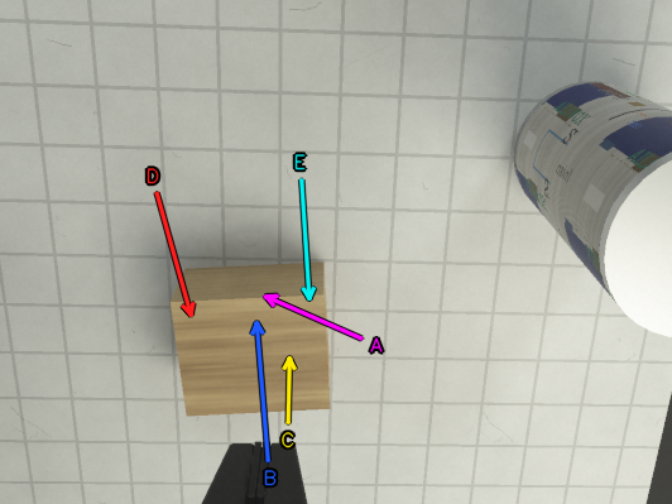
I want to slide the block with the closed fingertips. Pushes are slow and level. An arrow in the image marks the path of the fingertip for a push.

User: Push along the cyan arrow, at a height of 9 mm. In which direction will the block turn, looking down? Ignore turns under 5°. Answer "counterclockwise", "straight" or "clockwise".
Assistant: clockwise
